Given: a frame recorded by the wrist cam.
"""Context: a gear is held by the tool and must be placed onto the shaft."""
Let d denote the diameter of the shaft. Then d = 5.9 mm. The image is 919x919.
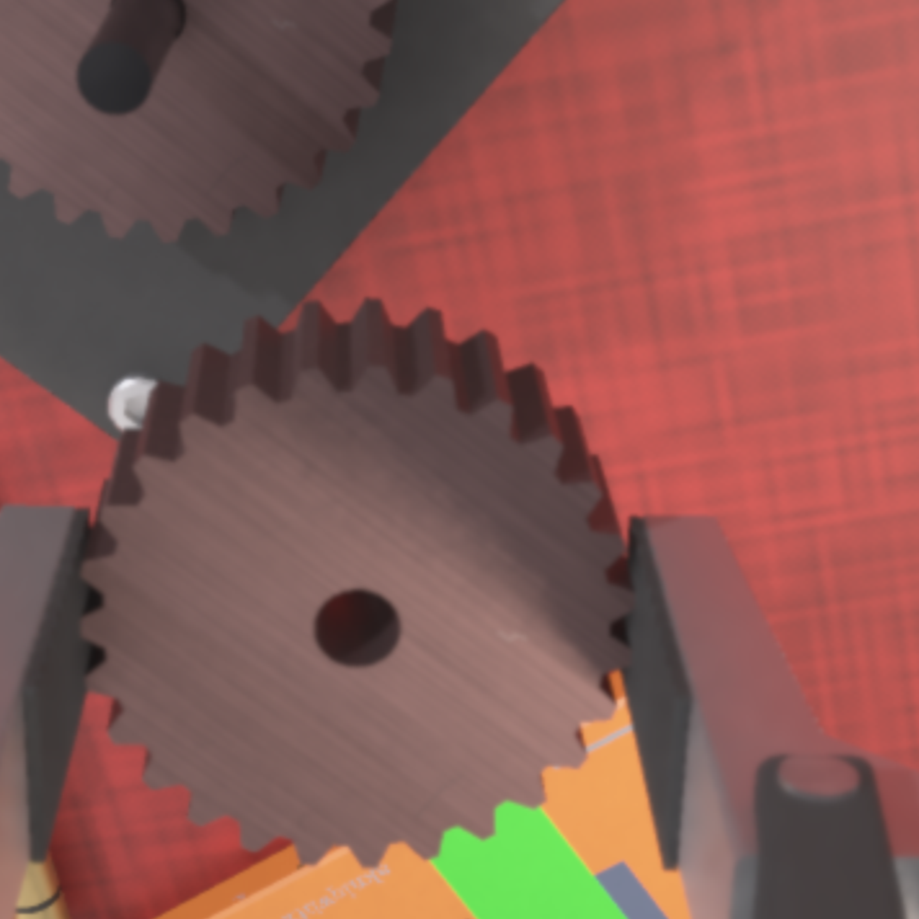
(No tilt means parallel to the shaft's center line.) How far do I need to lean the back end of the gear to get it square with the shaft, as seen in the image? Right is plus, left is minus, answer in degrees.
-3°

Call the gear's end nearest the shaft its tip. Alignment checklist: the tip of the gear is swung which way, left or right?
left

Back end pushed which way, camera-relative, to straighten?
Away from the camera.

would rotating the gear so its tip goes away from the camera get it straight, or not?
no

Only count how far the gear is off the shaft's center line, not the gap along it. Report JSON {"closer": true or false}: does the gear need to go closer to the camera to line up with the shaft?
{"closer": true}

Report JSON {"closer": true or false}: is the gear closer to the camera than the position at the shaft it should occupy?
{"closer": false}

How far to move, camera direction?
29.8 mm toward the camera.

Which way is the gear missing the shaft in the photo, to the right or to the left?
It's missing it to the right.

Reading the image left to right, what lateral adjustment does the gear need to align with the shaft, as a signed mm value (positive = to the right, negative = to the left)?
-27.7 mm

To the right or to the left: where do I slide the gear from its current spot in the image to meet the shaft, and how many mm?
To the left, 27.7 mm
